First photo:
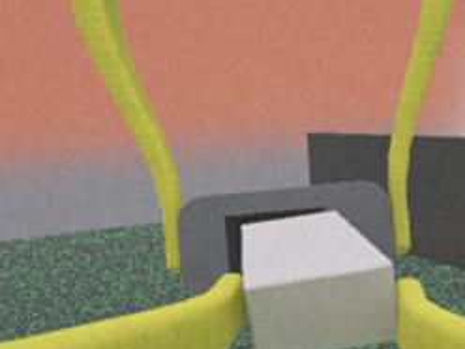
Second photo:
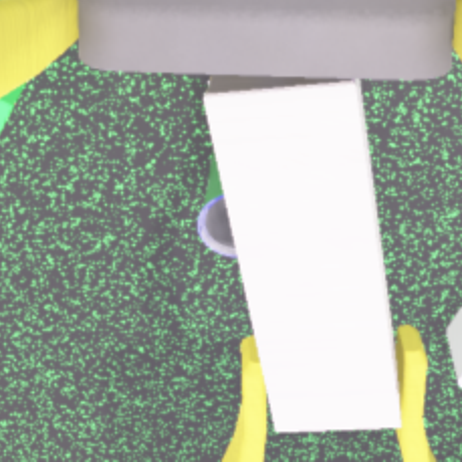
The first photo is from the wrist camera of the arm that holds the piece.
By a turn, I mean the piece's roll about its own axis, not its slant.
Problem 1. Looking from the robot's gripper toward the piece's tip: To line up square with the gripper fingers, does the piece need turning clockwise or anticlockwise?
Clockwise
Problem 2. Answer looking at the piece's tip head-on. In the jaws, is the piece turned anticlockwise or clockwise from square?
Clockwise
